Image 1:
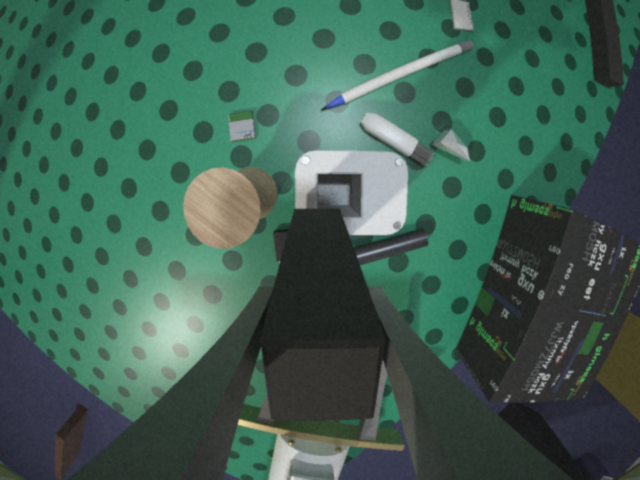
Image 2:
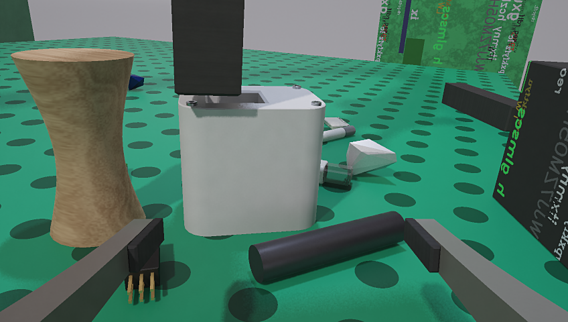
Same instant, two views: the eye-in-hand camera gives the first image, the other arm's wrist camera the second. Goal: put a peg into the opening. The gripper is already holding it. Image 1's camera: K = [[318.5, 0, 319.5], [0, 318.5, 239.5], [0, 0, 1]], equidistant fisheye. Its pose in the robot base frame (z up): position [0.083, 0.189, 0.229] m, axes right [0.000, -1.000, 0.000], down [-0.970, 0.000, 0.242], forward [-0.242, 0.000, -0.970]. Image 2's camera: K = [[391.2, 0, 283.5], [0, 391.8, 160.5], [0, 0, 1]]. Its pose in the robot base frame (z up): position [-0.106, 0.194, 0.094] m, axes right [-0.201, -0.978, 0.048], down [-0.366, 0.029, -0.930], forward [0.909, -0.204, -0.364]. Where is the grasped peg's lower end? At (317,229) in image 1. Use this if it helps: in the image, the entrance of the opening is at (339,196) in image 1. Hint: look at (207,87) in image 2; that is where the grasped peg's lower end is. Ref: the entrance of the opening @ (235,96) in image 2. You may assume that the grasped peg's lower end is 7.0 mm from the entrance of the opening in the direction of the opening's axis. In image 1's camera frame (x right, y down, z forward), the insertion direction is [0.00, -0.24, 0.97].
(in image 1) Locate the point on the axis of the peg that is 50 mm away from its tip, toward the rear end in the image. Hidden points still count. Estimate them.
(318,266)
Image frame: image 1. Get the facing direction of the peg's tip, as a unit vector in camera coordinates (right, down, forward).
[-0.02, -0.31, 0.95]
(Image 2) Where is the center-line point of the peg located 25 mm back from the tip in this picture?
(207,19)
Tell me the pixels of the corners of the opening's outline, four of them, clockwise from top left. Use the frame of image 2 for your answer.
(206,90), (258,90), (266,102), (208,102)
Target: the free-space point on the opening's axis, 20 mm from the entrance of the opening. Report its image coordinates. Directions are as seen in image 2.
(235,49)
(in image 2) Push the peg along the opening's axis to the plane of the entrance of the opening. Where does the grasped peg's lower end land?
(208,105)
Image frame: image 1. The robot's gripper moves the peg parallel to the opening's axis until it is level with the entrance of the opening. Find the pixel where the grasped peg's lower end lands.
(317,227)
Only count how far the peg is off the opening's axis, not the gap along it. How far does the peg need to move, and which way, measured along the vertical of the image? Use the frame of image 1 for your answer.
17 mm toward the top
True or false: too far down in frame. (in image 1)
True
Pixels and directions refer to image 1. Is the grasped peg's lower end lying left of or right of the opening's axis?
left
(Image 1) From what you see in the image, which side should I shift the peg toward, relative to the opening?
The right
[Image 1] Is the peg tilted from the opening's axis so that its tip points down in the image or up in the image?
up
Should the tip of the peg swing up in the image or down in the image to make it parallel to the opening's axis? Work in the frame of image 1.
down
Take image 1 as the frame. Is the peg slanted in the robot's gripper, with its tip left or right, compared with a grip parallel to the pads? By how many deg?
left, 1°
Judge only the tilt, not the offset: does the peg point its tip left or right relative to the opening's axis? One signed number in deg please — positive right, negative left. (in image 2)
-1
